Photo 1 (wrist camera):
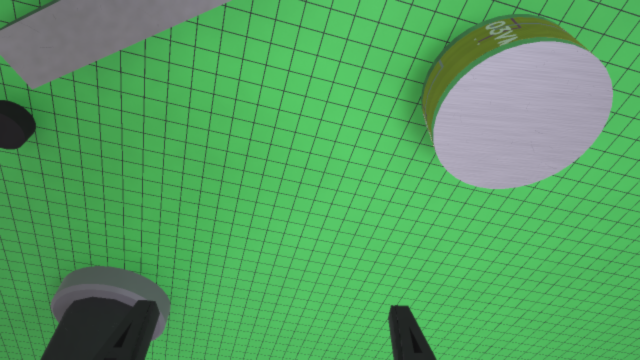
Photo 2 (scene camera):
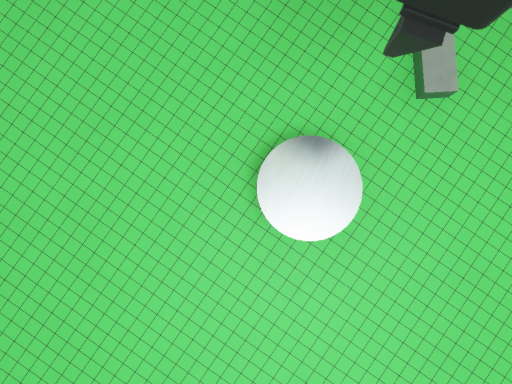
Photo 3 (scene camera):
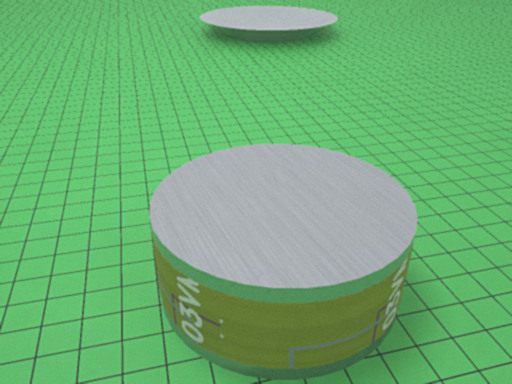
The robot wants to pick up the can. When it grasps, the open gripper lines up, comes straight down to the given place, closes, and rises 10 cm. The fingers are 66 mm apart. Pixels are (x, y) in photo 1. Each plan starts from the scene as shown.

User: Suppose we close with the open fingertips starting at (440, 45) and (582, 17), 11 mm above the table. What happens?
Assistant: It slips out as the fingers close.

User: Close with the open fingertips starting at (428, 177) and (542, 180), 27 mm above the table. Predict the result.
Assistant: A finger catches its edge, and pushes it aside.

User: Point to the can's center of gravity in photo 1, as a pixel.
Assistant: (508, 106)
